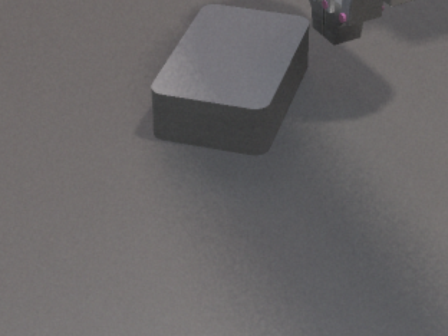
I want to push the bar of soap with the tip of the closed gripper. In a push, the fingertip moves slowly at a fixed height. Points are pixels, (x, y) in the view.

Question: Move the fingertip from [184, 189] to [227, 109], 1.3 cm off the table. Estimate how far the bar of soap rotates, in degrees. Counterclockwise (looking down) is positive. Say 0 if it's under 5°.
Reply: 0
